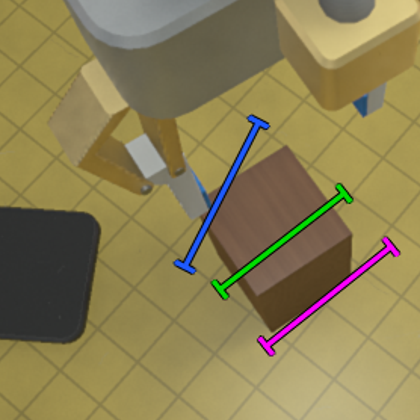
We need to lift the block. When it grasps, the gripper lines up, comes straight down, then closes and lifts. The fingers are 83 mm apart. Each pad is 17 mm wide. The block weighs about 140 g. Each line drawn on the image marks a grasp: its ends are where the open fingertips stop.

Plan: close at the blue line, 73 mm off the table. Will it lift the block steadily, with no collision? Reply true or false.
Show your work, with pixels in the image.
Open fingertips: (184, 266) and (258, 122)
Way in: clear.
The fingers overlap it by 5 mm from their tips.
They meet a corner or a slope.
That's too steep for friction to hold.
Answer: false
